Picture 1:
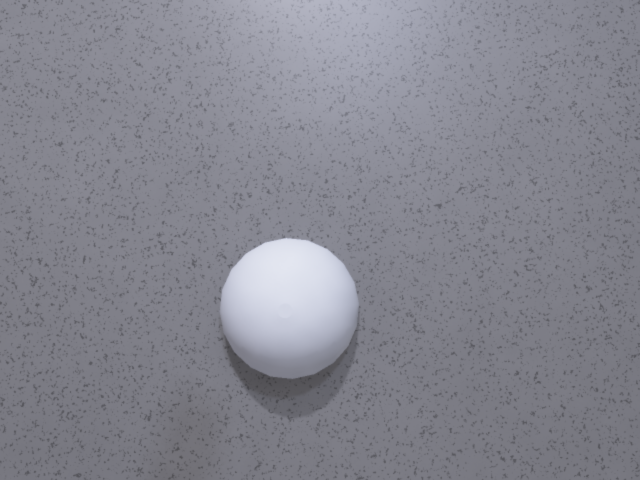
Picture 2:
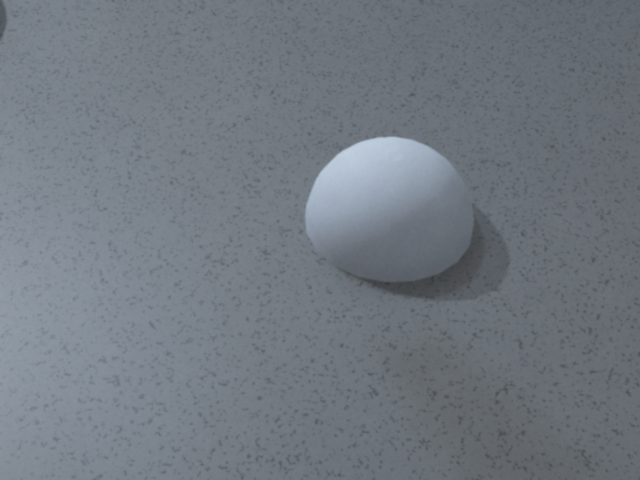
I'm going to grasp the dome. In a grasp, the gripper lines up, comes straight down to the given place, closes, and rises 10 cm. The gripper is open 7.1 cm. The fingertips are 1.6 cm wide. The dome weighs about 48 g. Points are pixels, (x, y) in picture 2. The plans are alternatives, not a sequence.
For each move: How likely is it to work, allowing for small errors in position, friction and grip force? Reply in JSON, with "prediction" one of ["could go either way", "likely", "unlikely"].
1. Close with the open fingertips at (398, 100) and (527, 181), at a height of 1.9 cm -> {"prediction": "unlikely"}
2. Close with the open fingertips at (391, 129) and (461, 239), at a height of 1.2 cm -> {"prediction": "could go either way"}
